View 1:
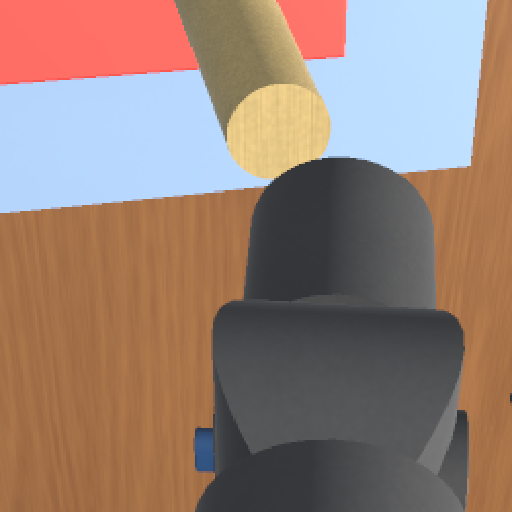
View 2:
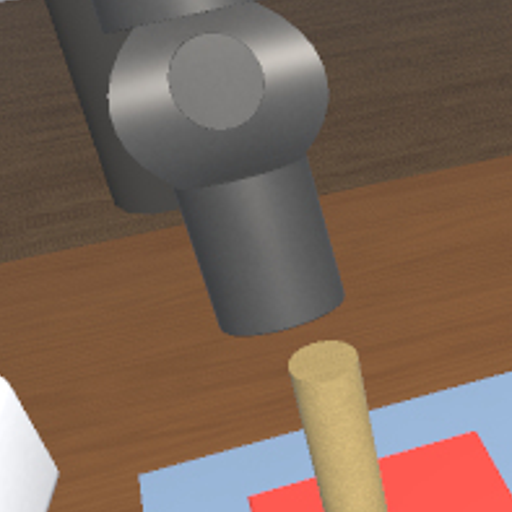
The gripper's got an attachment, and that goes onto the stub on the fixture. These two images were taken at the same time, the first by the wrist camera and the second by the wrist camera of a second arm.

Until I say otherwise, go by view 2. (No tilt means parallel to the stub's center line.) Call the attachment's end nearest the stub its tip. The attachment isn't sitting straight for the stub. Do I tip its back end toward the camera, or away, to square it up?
Toward
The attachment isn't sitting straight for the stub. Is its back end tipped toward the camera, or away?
Away
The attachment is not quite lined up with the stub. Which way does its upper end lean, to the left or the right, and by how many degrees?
To the left, 3°
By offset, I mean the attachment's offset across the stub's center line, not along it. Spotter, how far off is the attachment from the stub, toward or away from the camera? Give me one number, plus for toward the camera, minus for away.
+4.7 mm
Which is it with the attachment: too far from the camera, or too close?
Too close to the camera, 4.7 mm.
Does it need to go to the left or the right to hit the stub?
right
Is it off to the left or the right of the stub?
left
